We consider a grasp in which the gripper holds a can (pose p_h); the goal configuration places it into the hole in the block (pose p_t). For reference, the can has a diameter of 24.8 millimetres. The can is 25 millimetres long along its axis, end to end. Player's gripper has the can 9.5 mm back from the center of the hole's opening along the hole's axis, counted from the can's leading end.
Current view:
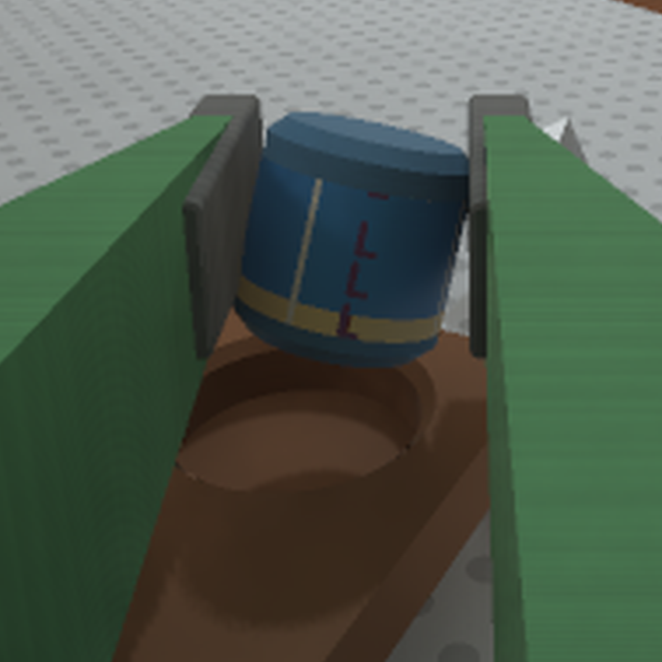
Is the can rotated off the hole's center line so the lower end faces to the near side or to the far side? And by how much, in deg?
near side, 12°
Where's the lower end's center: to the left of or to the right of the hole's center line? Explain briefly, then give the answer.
Lower end at (331,335), hole at (295,400)
Gap along the axis ≈ 9.5 mm
Pushed straight in, it lands at (334,404)
Its miss has a component of 39.6 px right
Scale that way ≈ 8.28 px/mm
Offset = 39.6 / 8.28 = 4.8 mm
Answer: right
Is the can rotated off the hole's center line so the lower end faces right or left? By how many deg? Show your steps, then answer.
Lower end at (331,335)
20 mm back along its center line: (367,172)
If it were straight, that would be at (325,180)
The difference has a component of 44.2 px right
At about 8.7 px/mm, that's 44.2 / 8.7 = 5.1 mm
Its top leans asin(5.1 / 20) = 15° that way, so its lower end points left
Answer: left, 15°
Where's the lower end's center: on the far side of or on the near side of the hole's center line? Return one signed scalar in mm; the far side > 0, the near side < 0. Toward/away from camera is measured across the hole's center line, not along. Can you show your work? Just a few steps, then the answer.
Lower end at (331,335), hole at (295,400)
Gap along the axis ≈ 9.5 mm
Pushed straight in, it lands at (334,404)
Its miss has a component of 6.6 px to the near side
Scale that way ≈ 4.65 px/mm
Offset = 6.6 / 4.65 = 1.4 mm
Answer: -1.4
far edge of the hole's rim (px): (293,336)
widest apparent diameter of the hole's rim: 257 px
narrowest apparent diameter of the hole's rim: 144 px
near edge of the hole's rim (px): (296,481)
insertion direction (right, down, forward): [0.00, 0.94, 0.33]
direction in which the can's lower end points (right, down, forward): [-0.22, 0.97, 0.08]
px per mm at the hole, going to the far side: 4.6
